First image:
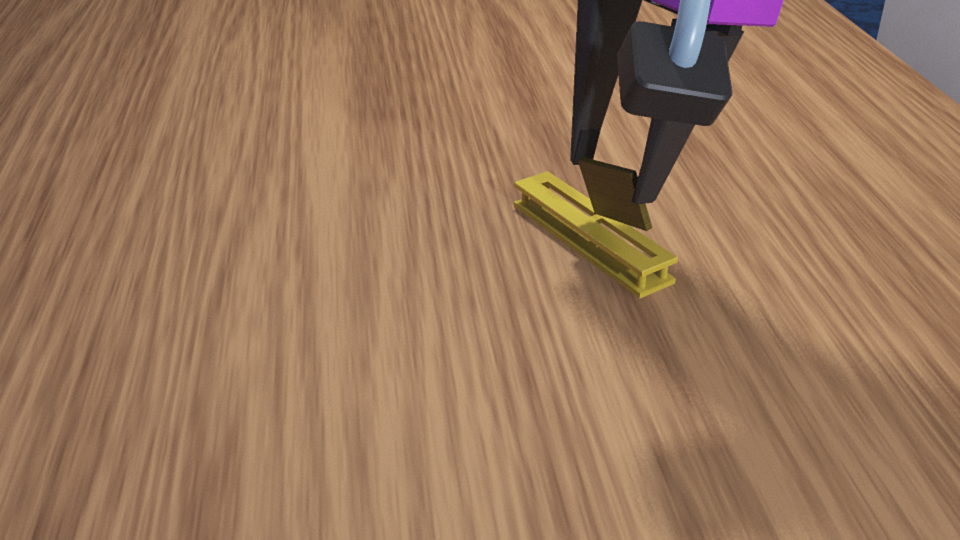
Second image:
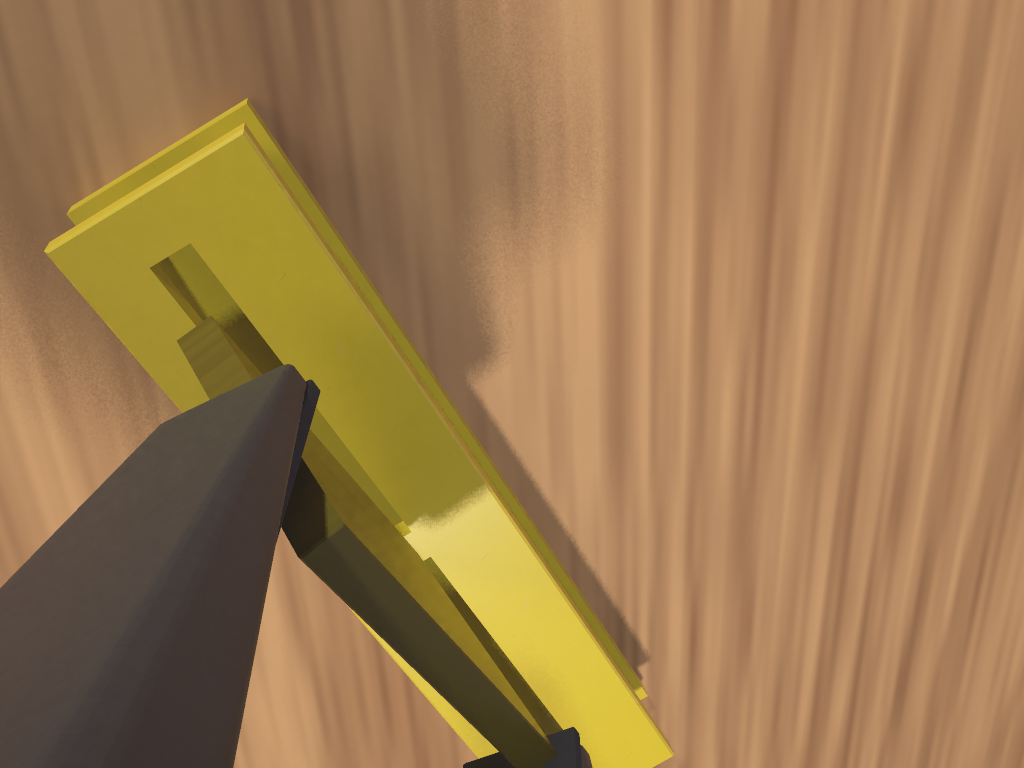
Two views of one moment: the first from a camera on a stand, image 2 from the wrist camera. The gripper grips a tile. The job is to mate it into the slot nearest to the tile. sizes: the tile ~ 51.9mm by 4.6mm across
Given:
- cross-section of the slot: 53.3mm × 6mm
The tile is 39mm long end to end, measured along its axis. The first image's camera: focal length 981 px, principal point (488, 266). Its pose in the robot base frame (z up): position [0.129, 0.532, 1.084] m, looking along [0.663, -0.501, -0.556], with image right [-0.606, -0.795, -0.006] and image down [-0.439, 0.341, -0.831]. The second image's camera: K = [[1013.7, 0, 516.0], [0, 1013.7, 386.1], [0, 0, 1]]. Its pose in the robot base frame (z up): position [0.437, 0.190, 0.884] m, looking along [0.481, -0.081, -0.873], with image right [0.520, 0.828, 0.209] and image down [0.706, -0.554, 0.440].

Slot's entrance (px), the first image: (625, 237)
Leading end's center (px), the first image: (622, 220)
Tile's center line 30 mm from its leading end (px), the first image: (609, 178)
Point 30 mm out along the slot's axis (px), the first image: (629, 195)
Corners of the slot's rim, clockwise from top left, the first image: (594, 220), (602, 217), (657, 255), (650, 258)
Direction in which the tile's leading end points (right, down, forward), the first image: [0.32, 0.83, 0.45]
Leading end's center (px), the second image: (313, 461)
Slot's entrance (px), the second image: (292, 412)
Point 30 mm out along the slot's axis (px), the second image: (297, 537)
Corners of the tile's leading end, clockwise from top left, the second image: (176, 339), (210, 314), (417, 552), (392, 573)
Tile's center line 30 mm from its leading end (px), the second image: (413, 615)
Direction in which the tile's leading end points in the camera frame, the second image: [-0.50, -0.49, 0.71]
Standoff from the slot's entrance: 12 mm
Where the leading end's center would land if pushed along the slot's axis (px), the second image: (310, 418)
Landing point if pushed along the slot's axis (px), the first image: (621, 236)

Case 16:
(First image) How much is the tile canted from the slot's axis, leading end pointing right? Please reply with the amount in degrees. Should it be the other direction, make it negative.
19

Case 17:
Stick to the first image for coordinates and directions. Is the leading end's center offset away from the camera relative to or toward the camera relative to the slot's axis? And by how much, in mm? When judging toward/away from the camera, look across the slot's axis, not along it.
Away, 1 mm

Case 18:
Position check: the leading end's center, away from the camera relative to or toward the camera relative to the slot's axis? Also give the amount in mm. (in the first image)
Away, 1 mm

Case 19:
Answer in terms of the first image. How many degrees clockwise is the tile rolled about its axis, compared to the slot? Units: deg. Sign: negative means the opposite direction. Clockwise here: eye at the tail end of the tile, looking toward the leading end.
0

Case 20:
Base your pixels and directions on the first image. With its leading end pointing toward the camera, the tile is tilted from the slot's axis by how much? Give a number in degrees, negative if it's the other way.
2
